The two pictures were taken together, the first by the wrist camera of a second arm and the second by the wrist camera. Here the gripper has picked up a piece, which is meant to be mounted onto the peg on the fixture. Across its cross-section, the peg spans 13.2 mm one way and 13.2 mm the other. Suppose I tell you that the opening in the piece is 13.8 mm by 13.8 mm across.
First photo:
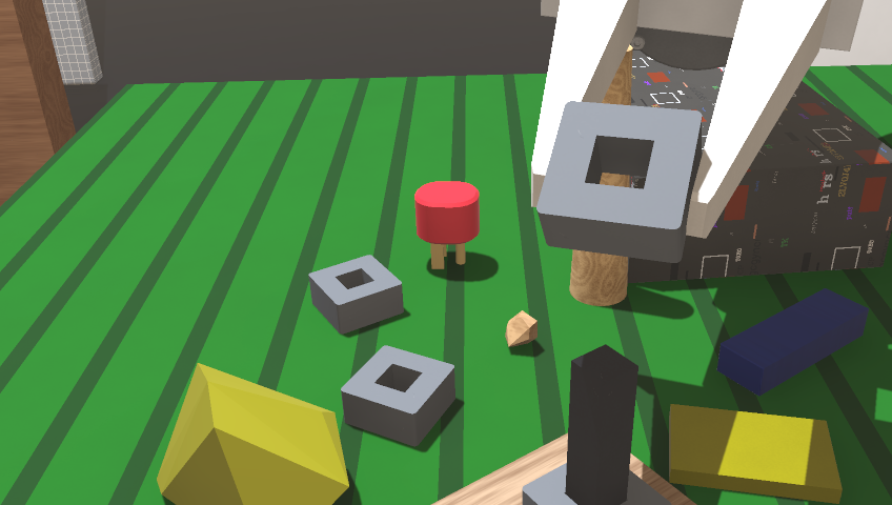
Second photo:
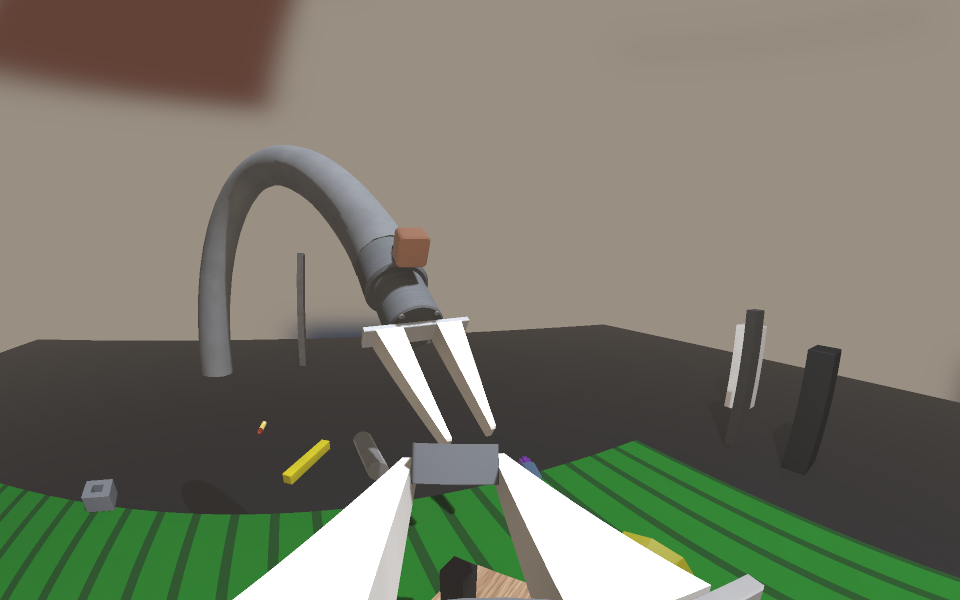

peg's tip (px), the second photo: (458, 568)

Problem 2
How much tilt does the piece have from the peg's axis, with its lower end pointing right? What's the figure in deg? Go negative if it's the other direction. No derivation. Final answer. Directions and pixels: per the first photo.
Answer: +6

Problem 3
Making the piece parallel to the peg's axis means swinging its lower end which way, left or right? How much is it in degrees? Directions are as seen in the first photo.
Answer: left, 6 degrees
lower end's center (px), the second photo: (454, 484)
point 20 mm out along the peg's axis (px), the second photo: (458, 539)
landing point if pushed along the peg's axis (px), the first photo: (611, 365)
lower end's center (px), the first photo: (623, 198)
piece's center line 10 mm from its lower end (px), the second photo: (454, 460)

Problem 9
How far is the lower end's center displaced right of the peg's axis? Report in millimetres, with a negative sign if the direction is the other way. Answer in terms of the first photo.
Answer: +2.0

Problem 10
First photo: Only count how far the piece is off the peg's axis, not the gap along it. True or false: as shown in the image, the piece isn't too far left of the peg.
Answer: True
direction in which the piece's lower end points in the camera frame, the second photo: [0.01, 0.89, -0.45]
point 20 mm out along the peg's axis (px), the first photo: (608, 303)
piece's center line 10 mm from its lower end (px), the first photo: (621, 175)

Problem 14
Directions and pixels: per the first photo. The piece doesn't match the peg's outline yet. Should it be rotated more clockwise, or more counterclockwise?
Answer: It should be rotated more clockwise.

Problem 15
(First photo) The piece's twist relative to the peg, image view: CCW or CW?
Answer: CCW

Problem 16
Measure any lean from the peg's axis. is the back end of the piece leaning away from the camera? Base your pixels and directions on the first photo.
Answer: no

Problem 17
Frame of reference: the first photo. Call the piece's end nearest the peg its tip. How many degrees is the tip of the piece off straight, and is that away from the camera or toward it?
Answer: 32°, away from the camera

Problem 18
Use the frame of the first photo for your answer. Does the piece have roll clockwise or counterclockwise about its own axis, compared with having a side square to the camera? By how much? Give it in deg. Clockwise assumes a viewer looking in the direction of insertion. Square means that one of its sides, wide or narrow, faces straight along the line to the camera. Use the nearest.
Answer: clockwise, 17 degrees
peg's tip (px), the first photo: (604, 363)
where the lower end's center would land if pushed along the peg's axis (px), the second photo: (454, 567)
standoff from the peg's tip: 51.8 mm
